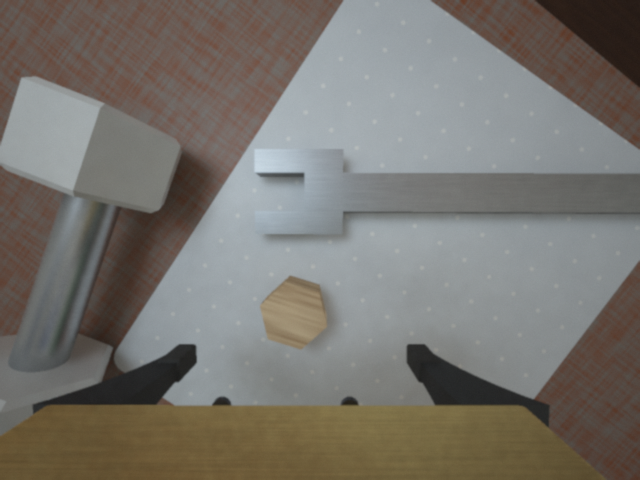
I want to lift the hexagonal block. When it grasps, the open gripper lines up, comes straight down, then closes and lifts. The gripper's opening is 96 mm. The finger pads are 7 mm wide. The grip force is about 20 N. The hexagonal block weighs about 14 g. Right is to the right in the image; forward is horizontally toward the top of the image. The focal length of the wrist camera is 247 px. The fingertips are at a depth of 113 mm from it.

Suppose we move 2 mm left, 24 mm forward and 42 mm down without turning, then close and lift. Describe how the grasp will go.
It slips out as the fingers close.

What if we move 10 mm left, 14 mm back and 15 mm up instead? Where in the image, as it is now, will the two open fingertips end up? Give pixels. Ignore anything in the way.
[154, 407] and [394, 407]

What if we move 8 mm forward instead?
[196, 336] and [406, 336]

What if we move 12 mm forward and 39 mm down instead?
[228, 301] and [384, 301]

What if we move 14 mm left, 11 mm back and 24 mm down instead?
[194, 350] and [366, 350]

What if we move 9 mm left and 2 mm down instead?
[179, 351] and [384, 351]

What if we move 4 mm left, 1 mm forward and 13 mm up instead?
[171, 369] and [408, 369]
